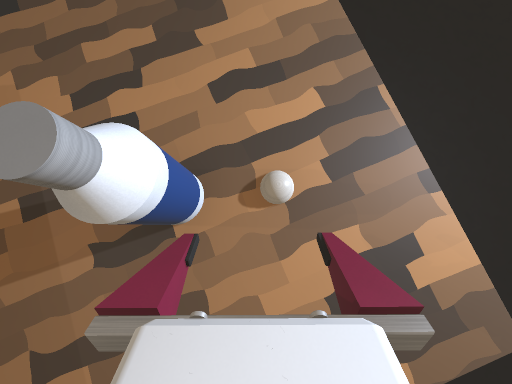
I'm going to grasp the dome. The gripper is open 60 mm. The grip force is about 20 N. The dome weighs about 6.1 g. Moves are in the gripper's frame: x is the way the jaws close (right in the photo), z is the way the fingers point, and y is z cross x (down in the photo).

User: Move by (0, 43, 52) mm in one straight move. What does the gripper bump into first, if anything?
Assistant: Nothing

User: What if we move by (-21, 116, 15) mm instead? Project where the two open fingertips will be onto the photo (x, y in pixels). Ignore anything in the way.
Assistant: (199, 326) and (269, 326)

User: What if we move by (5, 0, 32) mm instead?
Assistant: (218, 201) and (311, 201)

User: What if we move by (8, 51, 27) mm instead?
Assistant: (227, 262) and (308, 261)

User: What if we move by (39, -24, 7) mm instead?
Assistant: (275, 188) and (400, 187)
